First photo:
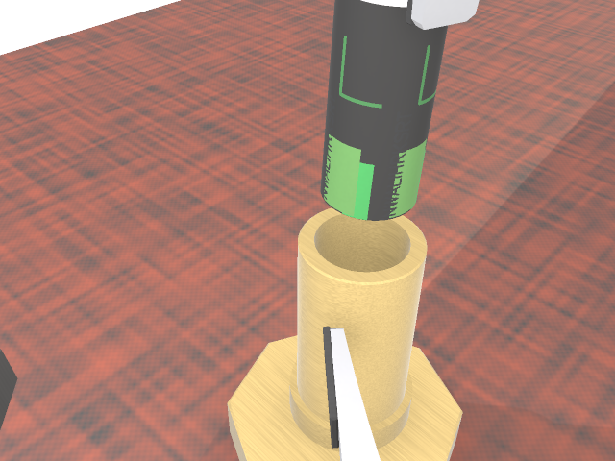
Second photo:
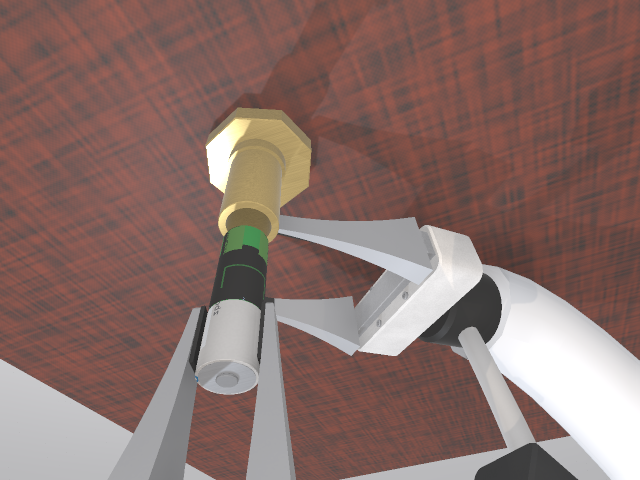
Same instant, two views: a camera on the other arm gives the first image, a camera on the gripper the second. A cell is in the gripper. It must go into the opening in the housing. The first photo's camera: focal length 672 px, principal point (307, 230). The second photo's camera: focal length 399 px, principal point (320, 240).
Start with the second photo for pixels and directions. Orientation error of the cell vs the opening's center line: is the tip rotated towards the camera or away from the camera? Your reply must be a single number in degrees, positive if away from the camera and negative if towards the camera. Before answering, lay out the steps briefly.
Tip at (246, 242)
50 mm back along its center line: (234, 329)
If it were straight, that would be at (233, 332)
The difference has a component of 3.1 px towards the camera
At about 1.61 px/mm, that's 3.1 / 1.61 = 1.9 mm
Its rear end leans asin(1.9 / 50) = 2° that way, so its tip points away from the camera
So: 2
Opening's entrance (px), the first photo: (362, 240)
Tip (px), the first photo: (368, 193)
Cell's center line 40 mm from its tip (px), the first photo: (391, 12)
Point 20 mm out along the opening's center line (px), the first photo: (368, 166)
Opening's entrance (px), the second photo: (248, 226)
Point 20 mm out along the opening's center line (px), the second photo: (244, 254)
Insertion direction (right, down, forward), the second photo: [-0.04, -0.66, 0.75]
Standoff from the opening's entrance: 12.9 mm
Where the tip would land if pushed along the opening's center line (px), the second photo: (248, 225)
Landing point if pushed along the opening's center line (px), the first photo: (364, 240)
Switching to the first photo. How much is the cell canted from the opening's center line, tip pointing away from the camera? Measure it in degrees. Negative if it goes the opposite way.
-1
